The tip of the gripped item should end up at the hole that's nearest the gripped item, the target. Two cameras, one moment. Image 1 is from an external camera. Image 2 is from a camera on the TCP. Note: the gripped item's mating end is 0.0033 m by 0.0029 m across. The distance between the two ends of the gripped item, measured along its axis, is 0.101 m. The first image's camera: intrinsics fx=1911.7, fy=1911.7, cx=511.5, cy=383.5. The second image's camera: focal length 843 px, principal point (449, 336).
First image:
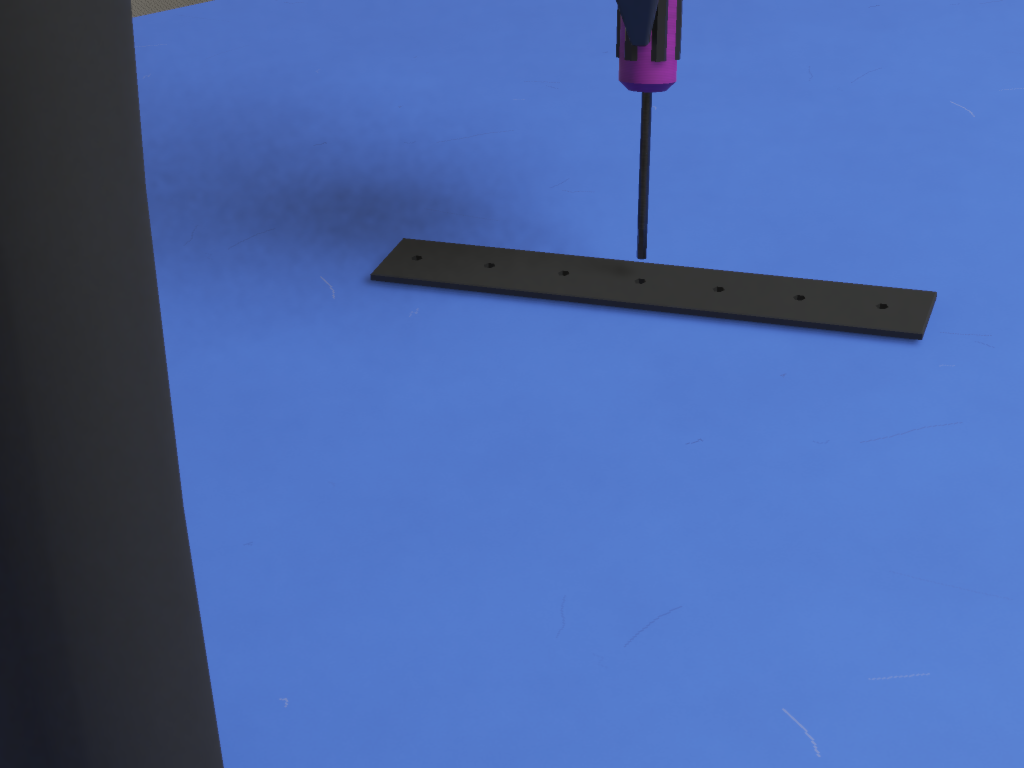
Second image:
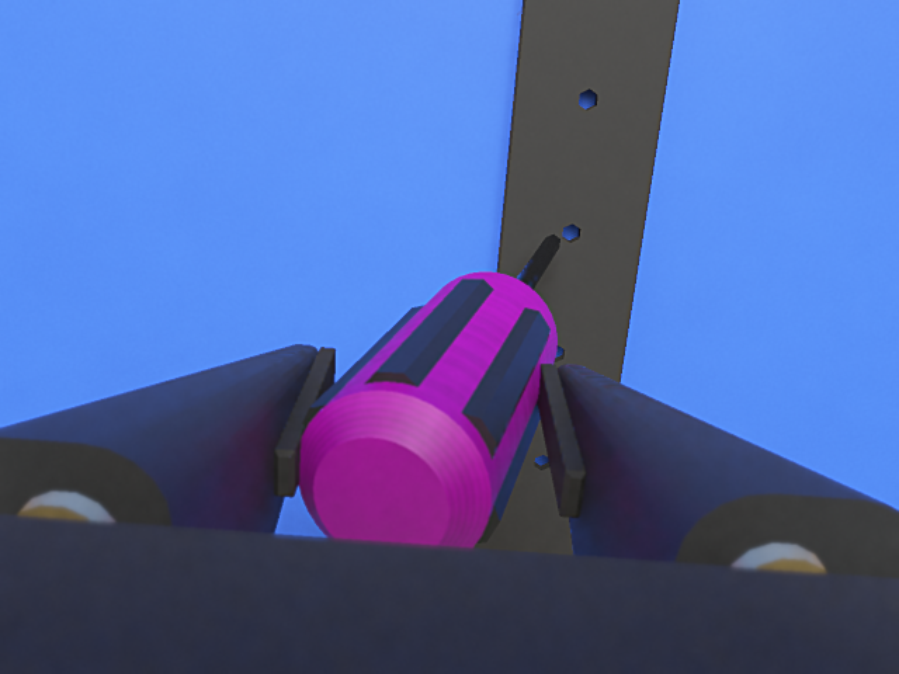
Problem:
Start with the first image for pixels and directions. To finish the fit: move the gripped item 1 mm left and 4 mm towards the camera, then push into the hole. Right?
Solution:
Not yet. Tilt the gripped item's rear end 3.4 degrees left and 13.8 degrees towards the camera, pivoting on its tip. Then make that move, and push it straight in.
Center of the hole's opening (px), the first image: (640, 281)
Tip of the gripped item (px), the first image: (641, 258)
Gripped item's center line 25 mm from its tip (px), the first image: (643, 182)
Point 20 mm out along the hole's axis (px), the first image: (638, 225)
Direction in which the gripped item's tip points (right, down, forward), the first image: [-0.01, 0.96, 0.27]
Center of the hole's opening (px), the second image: (571, 233)
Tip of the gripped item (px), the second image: (552, 242)
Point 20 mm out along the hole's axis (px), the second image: (584, 258)
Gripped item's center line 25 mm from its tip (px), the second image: (530, 275)
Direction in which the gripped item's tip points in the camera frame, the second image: [0.26, -0.32, 0.91]
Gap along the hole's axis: 6 mm
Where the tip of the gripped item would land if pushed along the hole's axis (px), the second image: (549, 235)
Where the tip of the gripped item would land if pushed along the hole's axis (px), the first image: (641, 275)
